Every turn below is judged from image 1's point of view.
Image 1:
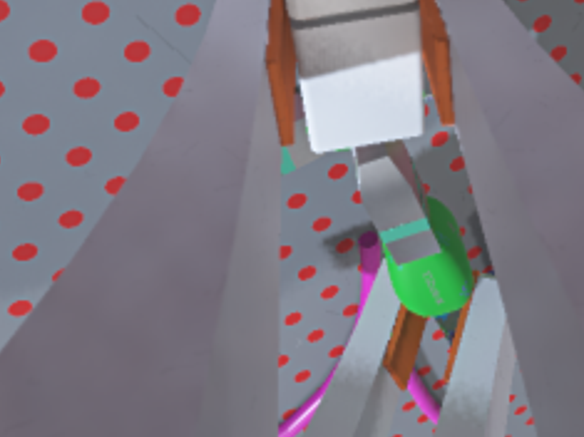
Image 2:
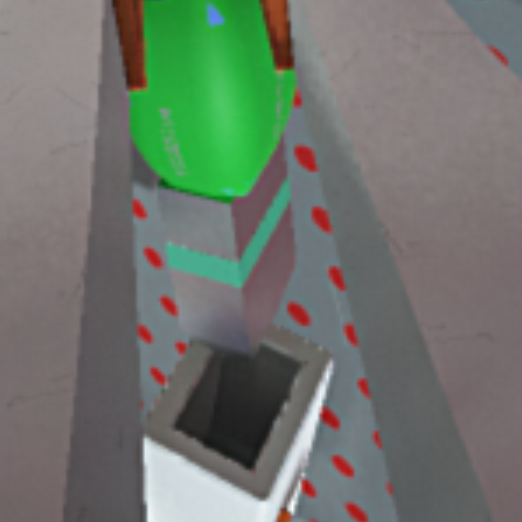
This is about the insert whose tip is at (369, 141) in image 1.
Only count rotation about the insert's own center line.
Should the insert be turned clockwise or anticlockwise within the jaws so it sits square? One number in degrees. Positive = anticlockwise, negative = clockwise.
-30
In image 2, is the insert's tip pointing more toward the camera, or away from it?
away
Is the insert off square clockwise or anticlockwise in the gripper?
anticlockwise
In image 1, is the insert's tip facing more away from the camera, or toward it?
toward
